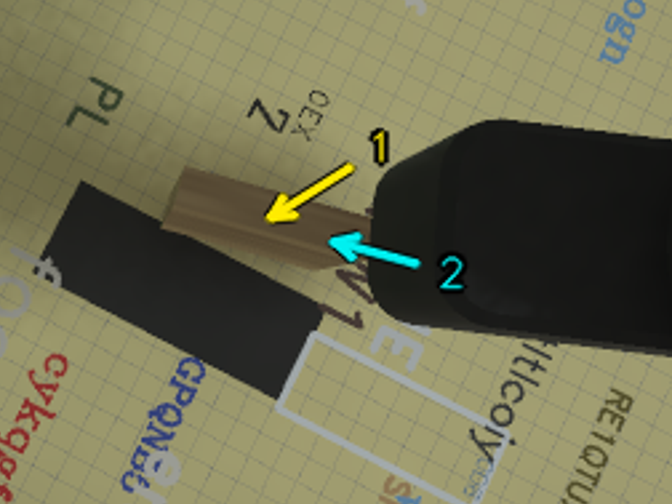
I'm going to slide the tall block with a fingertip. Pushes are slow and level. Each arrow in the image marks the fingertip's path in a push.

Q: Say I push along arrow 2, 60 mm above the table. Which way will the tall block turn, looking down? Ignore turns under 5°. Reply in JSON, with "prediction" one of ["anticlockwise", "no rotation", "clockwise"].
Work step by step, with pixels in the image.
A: The push goes from (415, 263) to (334, 241).
In the image, it goes mostly left.
The center of mass is at (256, 224). Projected to the push's height, it's at (266, 218).
The push's line passes through the center of mass.
Pushing left, through the center of mass, slides it with almost no turn.
Answer: {"prediction": "no rotation"}
